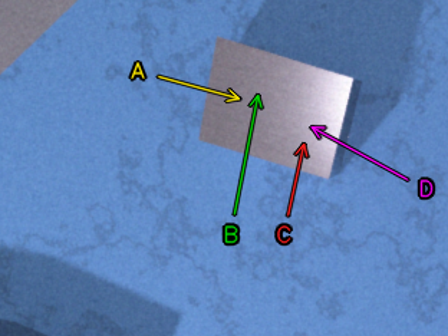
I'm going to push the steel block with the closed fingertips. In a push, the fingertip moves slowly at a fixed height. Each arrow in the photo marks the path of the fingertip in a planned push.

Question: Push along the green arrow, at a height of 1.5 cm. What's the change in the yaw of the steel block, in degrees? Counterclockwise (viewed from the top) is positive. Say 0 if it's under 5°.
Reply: -32
